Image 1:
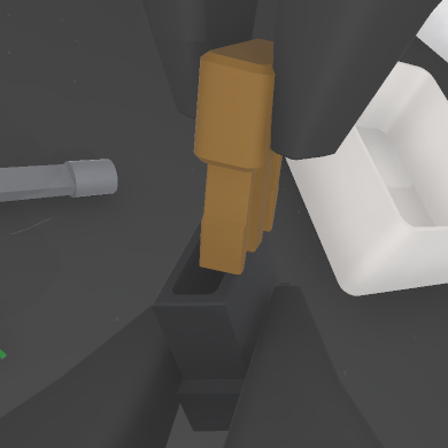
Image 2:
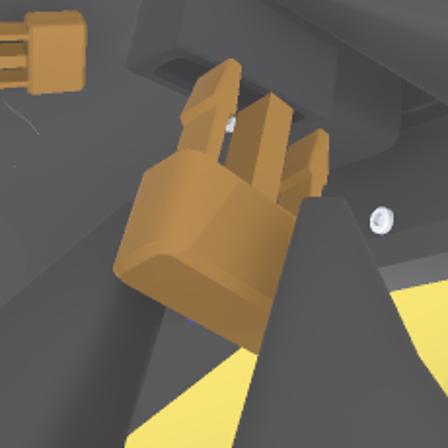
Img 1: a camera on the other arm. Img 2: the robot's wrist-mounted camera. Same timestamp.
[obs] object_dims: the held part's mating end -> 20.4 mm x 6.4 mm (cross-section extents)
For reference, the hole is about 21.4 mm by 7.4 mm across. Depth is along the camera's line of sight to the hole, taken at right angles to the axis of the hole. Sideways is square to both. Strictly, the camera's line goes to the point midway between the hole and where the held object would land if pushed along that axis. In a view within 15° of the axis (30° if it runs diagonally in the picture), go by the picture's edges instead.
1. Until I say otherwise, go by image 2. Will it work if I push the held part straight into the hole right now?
No. Swing the held part's tail end 2 deg right and 19 deg to the far side, pivoting on its tip. Twist it 2 deg counterclockwise, as seen from its tail end. Shift the held part 4.6 mm left and 3.7 mm to the far side. Then guide it straight in.
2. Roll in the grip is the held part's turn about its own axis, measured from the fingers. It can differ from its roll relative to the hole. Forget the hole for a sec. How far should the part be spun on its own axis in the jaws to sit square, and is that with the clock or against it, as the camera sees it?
32 degrees with the clock
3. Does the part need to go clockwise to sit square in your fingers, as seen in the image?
Yes
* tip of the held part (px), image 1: [239, 245]
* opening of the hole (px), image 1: [213, 252]
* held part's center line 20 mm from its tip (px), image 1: [252, 131]
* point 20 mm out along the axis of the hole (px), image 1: [180, 150]
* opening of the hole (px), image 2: [232, 95]
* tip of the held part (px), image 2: [266, 108]
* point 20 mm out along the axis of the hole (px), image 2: [207, 232]
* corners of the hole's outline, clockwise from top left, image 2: [147, 72], [181, 55], [309, 117], [276, 130]
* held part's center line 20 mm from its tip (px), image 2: [241, 224]
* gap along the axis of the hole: 2.9 mm
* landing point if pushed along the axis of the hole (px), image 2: [269, 89]
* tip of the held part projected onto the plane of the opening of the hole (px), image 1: [242, 258]
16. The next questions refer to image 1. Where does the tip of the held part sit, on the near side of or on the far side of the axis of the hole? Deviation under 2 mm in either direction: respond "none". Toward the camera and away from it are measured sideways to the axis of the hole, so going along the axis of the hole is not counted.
near side
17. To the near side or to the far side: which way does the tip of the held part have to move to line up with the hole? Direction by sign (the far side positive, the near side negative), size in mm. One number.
+4.1
